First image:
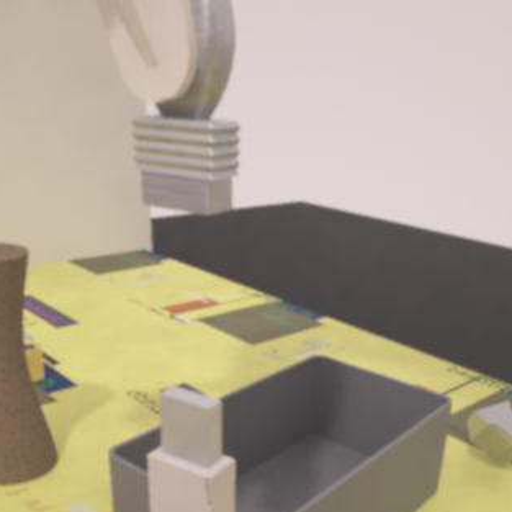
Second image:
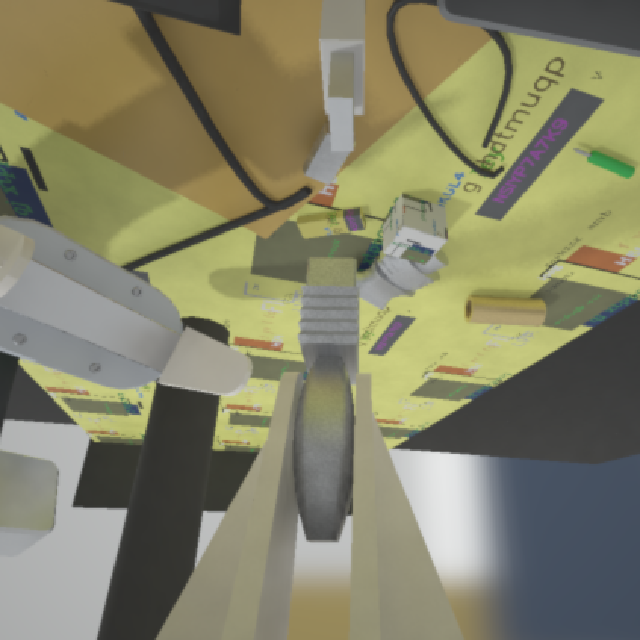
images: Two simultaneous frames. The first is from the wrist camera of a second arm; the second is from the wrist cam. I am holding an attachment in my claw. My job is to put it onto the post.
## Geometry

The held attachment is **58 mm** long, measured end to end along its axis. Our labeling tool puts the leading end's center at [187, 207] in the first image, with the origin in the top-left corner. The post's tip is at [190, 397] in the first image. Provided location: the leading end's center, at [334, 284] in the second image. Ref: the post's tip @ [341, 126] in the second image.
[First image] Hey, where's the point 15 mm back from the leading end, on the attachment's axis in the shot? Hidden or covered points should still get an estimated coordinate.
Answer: [186, 147]
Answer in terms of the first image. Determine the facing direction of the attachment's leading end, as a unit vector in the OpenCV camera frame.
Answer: [-0.05, 0.90, 0.42]
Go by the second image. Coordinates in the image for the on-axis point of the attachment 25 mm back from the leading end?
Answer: [330, 379]
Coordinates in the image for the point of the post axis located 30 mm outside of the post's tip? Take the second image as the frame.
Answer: [337, 203]
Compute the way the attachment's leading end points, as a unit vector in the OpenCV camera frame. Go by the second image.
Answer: [0.00, -0.91, 0.42]
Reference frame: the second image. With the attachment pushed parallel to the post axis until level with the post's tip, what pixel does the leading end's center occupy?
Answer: [341, 126]
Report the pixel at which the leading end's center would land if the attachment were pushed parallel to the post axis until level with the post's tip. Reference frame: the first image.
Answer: [190, 397]
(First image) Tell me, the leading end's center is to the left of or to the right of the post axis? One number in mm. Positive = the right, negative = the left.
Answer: 0.0
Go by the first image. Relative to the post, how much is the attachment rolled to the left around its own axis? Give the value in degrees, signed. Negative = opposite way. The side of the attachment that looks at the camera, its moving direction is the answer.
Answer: 0
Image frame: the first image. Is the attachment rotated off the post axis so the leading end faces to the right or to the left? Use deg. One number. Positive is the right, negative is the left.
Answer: 0
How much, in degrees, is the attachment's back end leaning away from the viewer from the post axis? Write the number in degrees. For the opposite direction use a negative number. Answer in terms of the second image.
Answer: 0
